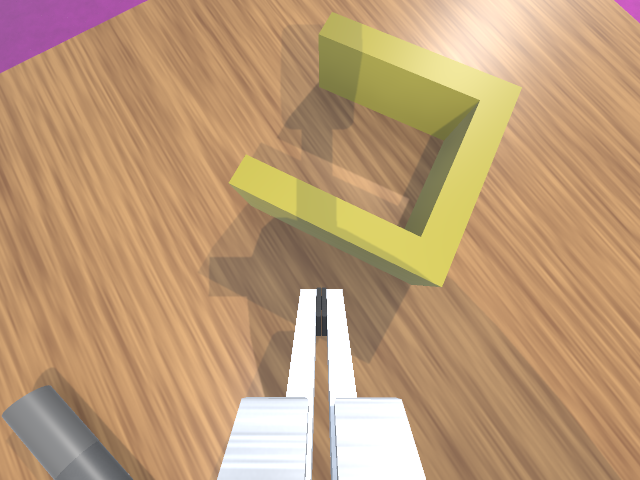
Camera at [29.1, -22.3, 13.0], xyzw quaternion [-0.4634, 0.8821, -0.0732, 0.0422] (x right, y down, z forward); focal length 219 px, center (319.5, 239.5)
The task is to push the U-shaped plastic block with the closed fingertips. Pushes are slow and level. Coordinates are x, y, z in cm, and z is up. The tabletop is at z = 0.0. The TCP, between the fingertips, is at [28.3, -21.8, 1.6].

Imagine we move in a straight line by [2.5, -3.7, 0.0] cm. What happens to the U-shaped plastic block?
It slides along with almost no turn.
